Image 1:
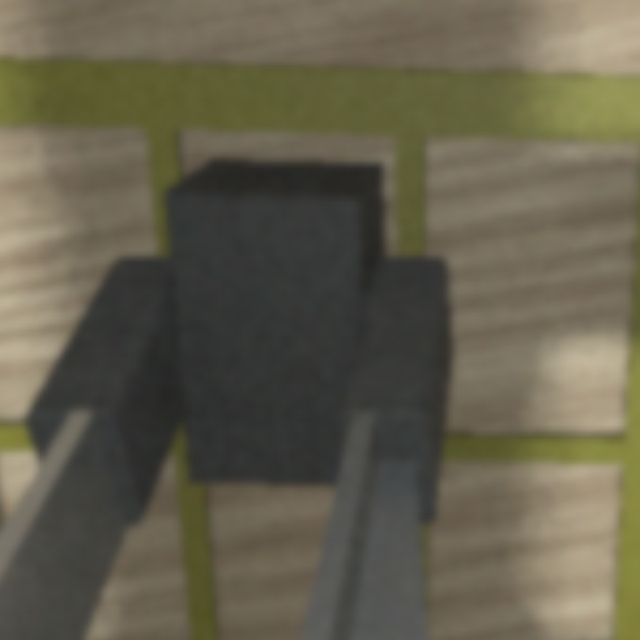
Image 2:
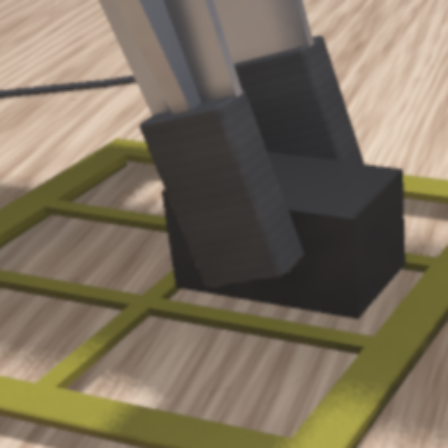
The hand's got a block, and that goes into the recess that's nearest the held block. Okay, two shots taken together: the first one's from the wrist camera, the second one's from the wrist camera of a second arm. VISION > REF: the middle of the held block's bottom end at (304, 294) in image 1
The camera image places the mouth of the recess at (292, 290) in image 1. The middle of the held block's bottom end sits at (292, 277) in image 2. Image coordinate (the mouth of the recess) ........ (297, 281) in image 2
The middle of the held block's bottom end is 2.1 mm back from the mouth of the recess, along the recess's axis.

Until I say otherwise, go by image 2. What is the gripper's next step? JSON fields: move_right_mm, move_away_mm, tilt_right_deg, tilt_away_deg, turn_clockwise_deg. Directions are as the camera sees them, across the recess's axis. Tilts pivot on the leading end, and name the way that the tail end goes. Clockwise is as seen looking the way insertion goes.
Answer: {"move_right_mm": 1.1, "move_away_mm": 2.1, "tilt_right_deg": 0, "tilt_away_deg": 0, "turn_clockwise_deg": 0}

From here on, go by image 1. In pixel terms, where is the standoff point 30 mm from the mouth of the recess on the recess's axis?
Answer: (245, 359)

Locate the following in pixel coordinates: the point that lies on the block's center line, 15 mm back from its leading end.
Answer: (283, 327)

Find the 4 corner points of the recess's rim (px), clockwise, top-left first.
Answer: (175, 130), (394, 136), (399, 435), (199, 431)

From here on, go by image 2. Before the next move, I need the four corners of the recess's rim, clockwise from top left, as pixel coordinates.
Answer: (159, 297), (233, 235), (430, 265), (373, 336)

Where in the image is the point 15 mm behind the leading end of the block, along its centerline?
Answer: (286, 214)

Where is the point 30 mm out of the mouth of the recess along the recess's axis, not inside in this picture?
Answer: (286, 153)

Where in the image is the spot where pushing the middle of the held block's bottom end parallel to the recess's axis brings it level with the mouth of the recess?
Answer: (292, 286)

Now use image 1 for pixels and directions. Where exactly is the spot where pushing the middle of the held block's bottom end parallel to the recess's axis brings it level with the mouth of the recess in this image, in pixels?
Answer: (307, 290)
